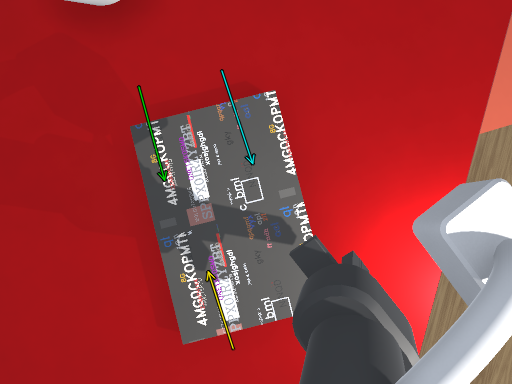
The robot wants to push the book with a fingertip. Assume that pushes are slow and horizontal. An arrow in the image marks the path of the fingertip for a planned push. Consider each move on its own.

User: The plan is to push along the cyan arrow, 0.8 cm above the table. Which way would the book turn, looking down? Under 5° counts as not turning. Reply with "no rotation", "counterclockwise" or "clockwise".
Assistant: clockwise

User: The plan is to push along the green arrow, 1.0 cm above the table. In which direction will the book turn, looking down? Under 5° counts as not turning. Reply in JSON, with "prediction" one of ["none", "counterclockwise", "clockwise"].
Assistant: {"prediction": "counterclockwise"}
